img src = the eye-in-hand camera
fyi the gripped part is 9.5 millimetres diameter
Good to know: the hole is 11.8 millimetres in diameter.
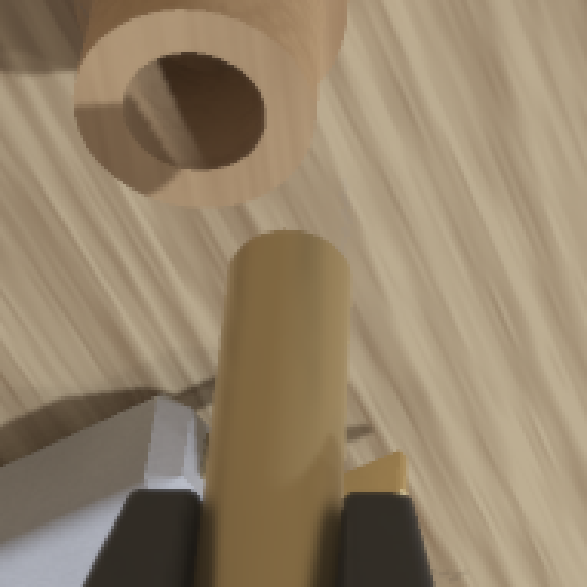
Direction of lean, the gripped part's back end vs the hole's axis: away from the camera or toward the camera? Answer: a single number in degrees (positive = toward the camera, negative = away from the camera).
1
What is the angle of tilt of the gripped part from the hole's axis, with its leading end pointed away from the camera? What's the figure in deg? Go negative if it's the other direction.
1
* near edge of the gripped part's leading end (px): (297, 230)
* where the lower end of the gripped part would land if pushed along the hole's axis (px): (303, 136)
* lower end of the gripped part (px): (290, 278)
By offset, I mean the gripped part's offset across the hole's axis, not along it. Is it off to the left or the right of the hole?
right
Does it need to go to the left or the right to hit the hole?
left
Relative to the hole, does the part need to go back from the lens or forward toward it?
Forward toward the lens, 0.8 mm.
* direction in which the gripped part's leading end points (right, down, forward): [-0.02, -0.68, 0.74]
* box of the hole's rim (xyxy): [122, 52, 266, 170]
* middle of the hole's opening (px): (194, 112)
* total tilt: 1°
